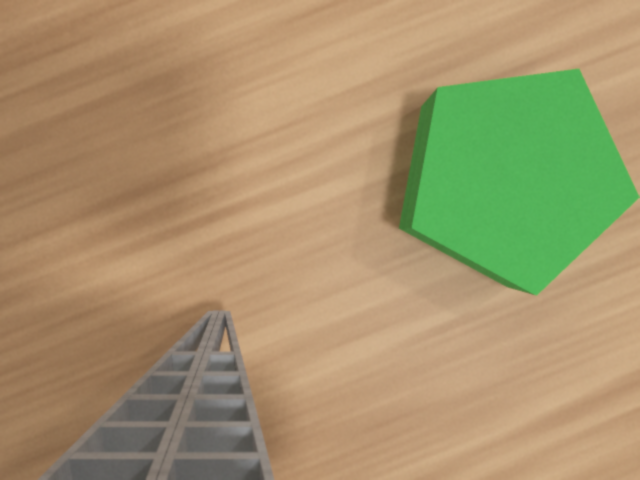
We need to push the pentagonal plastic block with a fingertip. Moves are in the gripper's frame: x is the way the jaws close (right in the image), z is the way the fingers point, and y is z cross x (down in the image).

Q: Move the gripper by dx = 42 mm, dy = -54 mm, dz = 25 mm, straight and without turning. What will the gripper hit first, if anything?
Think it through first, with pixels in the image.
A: Path of the gripper's tip: (219, 317) to (368, 107)
Height above the table: 13 mm to 8 mm
Nothing is in the way.
Answer: Nothing

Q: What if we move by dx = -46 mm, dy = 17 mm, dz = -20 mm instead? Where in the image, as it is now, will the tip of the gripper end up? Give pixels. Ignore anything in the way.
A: (32, 411)

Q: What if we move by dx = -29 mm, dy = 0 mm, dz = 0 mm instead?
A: (116, 317)
